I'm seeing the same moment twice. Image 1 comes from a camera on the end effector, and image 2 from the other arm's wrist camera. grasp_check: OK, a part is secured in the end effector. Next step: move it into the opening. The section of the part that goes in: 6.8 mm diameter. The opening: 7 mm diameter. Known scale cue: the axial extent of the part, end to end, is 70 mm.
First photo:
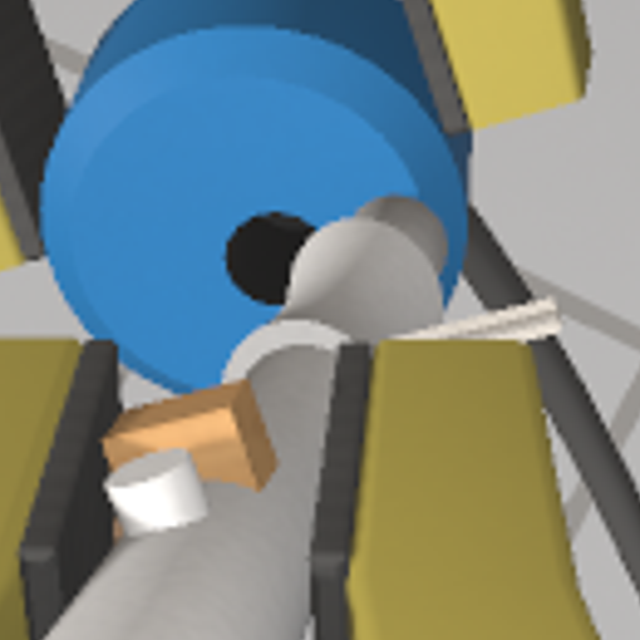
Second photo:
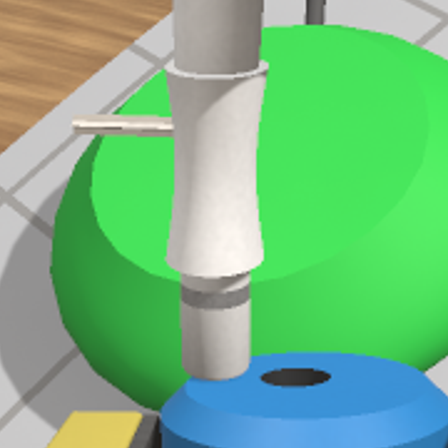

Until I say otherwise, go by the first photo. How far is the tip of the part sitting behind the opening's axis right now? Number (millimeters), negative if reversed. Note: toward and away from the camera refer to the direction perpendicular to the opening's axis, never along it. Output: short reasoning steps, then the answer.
The first photo: tip at [397, 243], opening at [277, 259]
The second photo: tip at [215, 365], opening at [295, 377]
Let g be the gap along the axis, d the offset away from the first photo's camera, and s the offset to the right in the first photo
s ≈ 7.6 mm
In the first photo it looks -2.6 mm out along the axis: 0.47 g + 0.88 d - 0.04 s = -2.6
In the second photo it looks 1.3 mm out along the axis: 0.96 g + 0.22 d + 0.15 s = 1.3
Solving: g = 0.9 mm, d = -3.1 mm
So: -3.1

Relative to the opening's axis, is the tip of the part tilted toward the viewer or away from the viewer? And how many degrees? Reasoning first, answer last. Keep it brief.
If it were straight, the part would be seen about 27° from end-on
It's seen about 20° from end-on
Its rear end leans 27 - 20 = 7° toward the viewer, so its tip points away from the viewer
So: 7° away

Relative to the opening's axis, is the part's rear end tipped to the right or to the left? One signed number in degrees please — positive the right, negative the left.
-8
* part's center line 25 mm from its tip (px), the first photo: [324, 377]
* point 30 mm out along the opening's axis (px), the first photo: [228, 507]
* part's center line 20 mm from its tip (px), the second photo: [215, 172]
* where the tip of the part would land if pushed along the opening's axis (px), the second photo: [216, 373]
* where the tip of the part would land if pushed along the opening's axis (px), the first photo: [397, 237]
